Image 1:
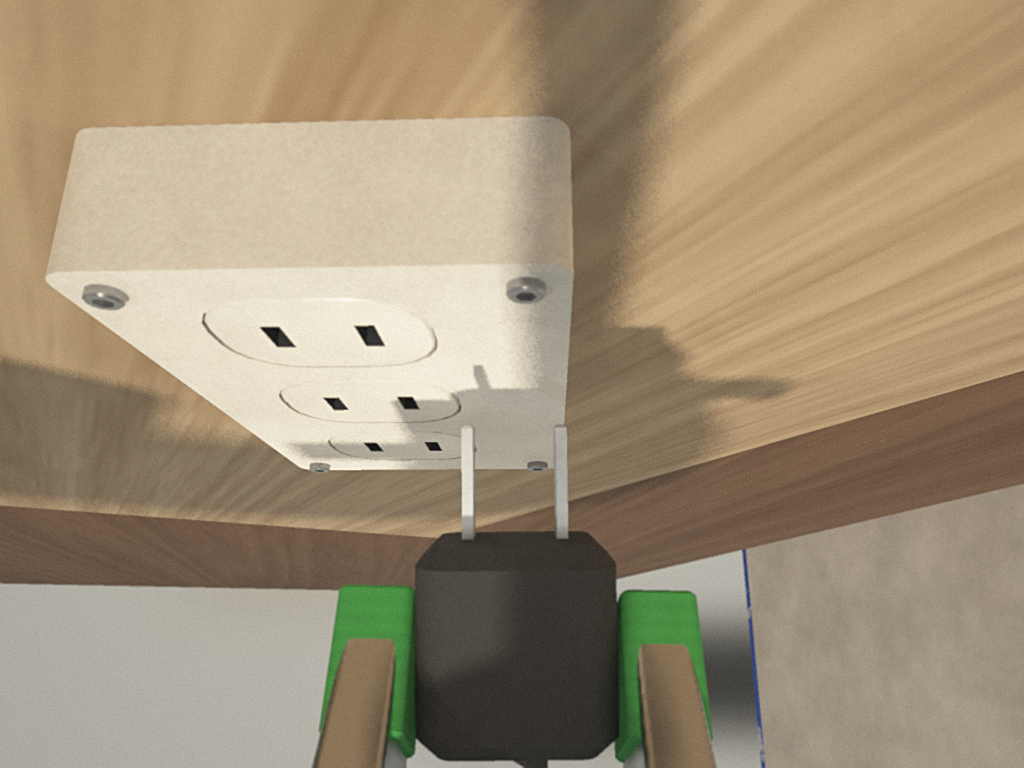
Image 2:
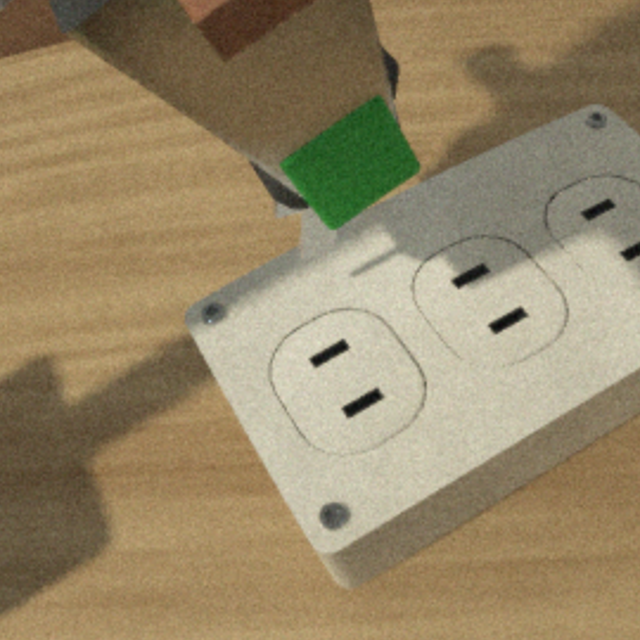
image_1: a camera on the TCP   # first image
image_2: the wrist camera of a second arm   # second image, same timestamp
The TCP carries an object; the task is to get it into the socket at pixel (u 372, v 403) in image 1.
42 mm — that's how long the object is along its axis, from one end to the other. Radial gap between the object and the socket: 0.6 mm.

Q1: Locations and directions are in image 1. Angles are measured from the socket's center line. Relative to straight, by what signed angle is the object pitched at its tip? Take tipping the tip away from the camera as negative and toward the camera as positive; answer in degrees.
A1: +15.3°
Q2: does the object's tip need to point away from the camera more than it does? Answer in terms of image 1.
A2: yes
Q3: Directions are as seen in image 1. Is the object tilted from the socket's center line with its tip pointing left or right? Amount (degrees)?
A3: 2.4° left
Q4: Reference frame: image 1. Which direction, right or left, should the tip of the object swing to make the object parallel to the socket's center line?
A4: right
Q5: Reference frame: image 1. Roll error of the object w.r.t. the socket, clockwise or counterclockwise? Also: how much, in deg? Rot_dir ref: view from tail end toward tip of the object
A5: 2.4° clockwise
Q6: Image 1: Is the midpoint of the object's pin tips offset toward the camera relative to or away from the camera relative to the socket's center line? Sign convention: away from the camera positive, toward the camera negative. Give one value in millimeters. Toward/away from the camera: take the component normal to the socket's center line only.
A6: -27
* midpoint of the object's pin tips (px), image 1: (514, 425)
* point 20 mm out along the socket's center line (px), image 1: (364, 518)
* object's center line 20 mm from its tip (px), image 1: (515, 570)
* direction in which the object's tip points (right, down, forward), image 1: [-0.01, -1.00, 0.06]
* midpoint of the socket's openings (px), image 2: (489, 297)
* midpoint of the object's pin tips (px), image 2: (303, 233)
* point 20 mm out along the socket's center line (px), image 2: (485, 226)
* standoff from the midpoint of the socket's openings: 11 mm
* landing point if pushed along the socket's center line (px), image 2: (314, 269)
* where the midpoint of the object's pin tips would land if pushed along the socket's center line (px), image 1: (514, 352)
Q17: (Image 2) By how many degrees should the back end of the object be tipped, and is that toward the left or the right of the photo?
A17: 14.3°, toward the left.
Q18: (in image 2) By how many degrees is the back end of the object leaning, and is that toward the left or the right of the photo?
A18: 14.3°, toward the right.
